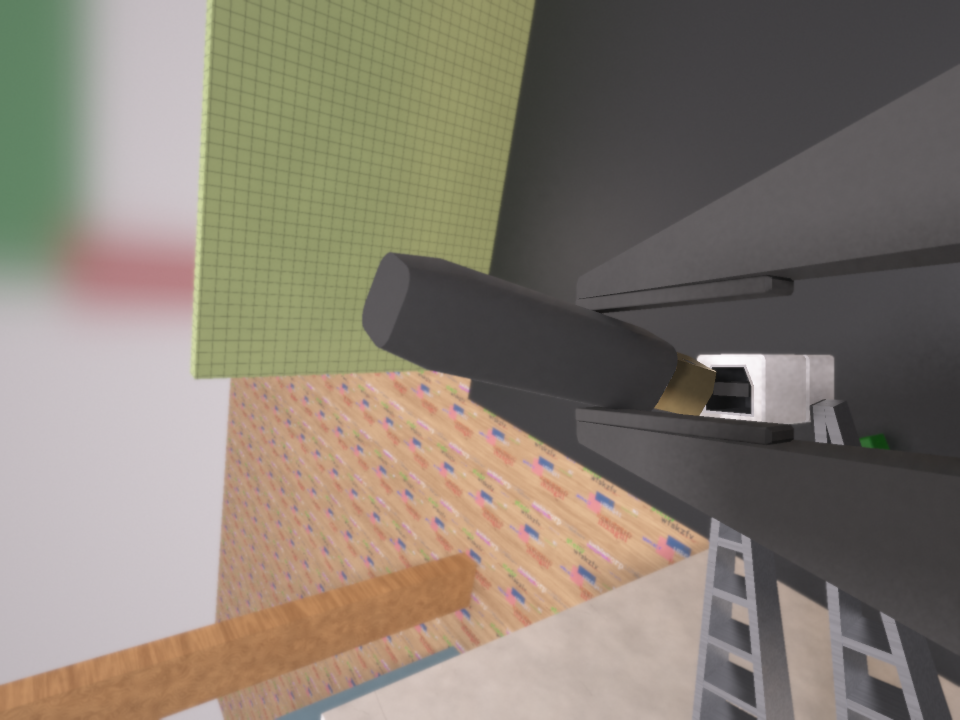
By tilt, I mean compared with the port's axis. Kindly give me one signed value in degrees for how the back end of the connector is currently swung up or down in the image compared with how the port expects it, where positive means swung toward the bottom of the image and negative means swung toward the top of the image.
-11.0°
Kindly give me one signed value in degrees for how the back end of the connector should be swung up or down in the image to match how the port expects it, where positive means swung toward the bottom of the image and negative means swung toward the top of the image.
+11.0°
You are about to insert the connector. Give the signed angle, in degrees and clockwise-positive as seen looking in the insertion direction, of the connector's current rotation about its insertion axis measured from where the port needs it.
+26.0°
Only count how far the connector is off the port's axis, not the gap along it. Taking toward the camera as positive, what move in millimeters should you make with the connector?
-1.8 mm
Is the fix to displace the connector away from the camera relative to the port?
Yes
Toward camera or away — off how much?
1.8 mm toward the camera.
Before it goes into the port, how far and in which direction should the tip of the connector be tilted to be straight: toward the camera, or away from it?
1.8° toward the camera
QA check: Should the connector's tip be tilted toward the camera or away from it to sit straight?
The tip should be tilted 1.8° toward the camera.
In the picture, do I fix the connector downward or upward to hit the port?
Fix it downward in the picture.
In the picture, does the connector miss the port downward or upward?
It misses upward in the picture.
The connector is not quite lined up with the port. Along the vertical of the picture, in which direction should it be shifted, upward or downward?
Downward
